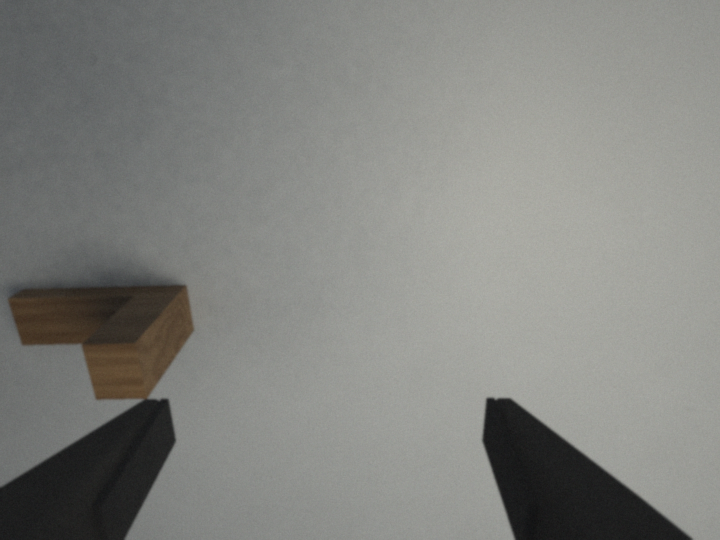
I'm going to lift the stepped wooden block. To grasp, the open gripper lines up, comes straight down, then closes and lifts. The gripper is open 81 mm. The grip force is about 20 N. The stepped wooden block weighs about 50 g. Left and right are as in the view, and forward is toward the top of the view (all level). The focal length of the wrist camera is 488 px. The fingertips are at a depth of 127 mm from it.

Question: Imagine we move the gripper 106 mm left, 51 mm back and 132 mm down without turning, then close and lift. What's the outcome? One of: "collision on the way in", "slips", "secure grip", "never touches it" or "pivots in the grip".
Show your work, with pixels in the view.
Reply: Open fingertips: (81, 341) and (227, 341)
Their height above the table: 28 mm
Way in: clear.
The fingers overlap it by 41 mm from their tips.
Width at the pads: 24 mm
Once gripped, the pads press on it head-on.
Weight: about 50 g
Center of mass: (121, 328), 19 mm horizontally from the middle of where it's gripped
The pads can hold that.
Answer: secure grip

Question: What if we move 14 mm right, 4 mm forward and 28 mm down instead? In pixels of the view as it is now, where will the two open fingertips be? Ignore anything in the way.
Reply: (249, 351) and (510, 350)

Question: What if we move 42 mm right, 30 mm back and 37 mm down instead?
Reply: (340, 421) and (570, 420)

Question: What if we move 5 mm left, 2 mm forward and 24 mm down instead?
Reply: (185, 362) and (450, 361)
